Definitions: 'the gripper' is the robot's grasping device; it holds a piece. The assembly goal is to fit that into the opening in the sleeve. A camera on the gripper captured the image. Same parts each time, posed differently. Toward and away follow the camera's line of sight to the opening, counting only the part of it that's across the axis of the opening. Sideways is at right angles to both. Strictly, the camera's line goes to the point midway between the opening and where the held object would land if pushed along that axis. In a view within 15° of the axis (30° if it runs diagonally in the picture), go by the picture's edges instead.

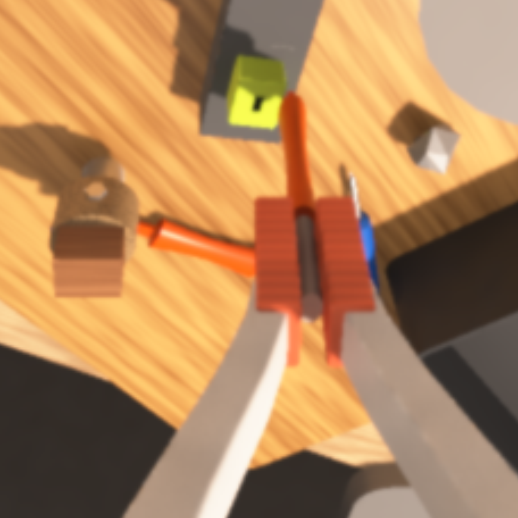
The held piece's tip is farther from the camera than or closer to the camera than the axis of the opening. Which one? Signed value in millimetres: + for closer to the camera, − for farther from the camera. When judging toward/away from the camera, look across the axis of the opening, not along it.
1.8
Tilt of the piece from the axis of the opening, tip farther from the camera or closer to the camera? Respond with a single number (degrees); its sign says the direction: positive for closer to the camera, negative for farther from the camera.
-7
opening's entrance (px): [257, 104]

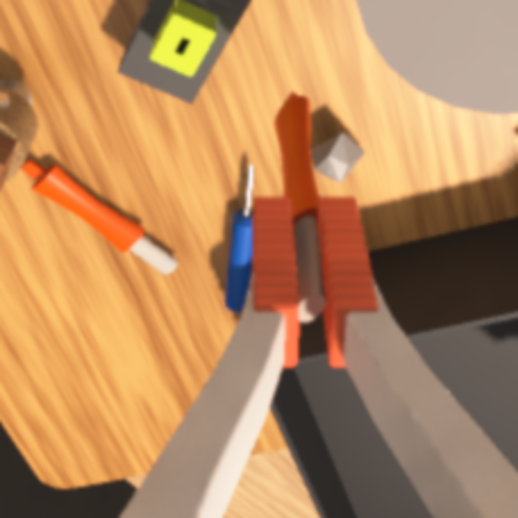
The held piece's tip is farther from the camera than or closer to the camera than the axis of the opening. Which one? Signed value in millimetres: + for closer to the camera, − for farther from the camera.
-9.4
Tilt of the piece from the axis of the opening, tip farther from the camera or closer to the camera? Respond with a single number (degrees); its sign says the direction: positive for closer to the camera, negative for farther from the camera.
0
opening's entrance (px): [182, 46]

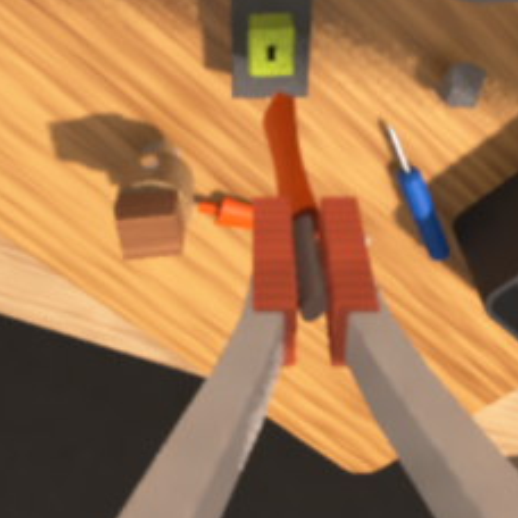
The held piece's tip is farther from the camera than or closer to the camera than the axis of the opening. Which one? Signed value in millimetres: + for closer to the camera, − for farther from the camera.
0.1
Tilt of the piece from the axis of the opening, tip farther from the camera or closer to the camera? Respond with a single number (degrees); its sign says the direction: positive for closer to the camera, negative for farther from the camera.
0
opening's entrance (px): [271, 53]

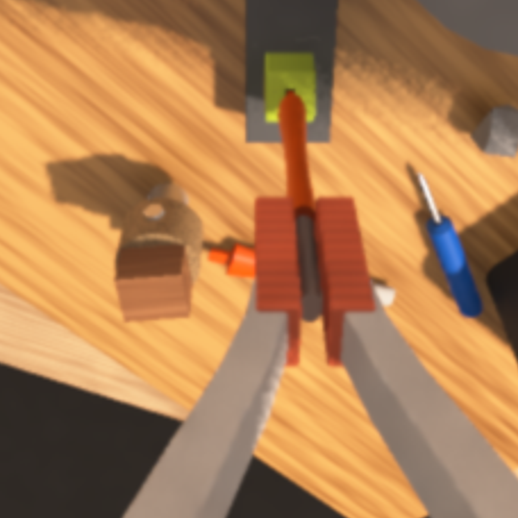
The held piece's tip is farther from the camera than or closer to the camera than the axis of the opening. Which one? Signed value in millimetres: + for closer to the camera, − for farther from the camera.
0.0
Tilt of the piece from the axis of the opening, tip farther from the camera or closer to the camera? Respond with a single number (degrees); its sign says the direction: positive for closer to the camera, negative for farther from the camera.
0
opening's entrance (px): [290, 97]

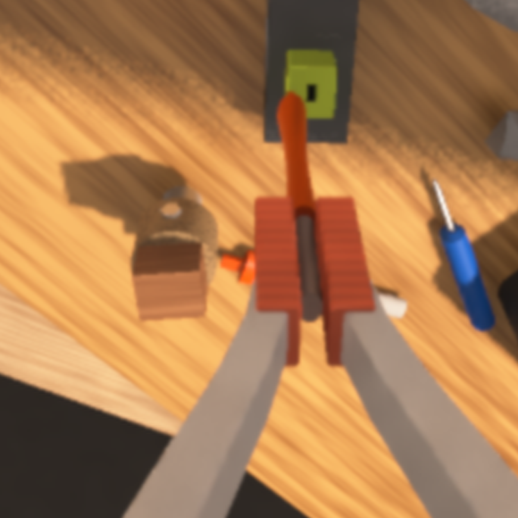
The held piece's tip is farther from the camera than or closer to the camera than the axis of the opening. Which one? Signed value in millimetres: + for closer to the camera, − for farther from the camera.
1.3
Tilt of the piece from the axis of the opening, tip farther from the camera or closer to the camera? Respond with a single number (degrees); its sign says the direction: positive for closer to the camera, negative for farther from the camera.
3
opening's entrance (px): [311, 93]

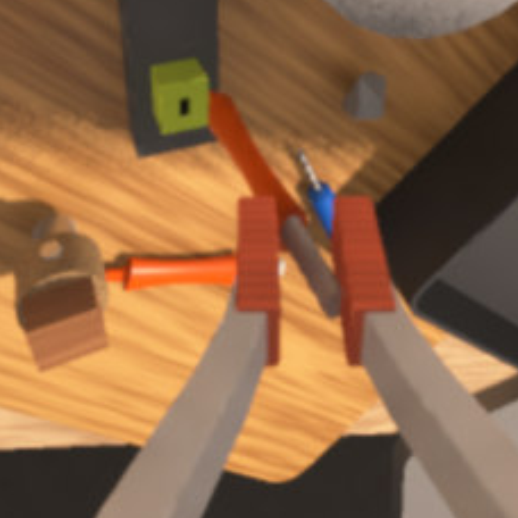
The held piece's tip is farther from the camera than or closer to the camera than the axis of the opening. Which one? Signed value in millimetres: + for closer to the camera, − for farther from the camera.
2.6
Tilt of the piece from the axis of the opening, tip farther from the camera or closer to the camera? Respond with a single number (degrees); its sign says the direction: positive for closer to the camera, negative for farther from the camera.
2
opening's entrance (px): [184, 107]

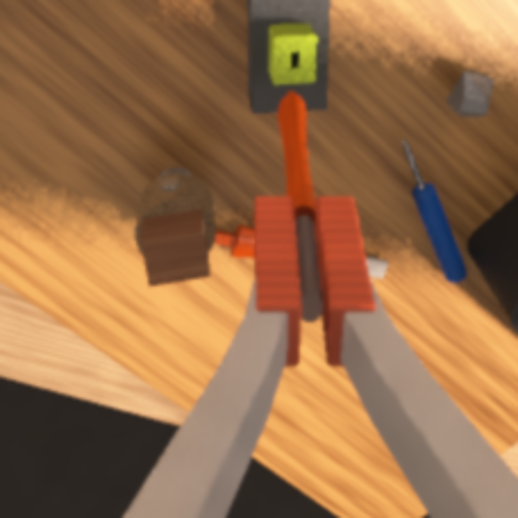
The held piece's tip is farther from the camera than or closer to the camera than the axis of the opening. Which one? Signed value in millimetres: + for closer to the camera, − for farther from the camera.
2.4
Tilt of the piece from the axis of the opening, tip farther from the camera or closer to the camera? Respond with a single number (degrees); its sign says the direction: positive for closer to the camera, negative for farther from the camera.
5
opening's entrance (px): [294, 60]
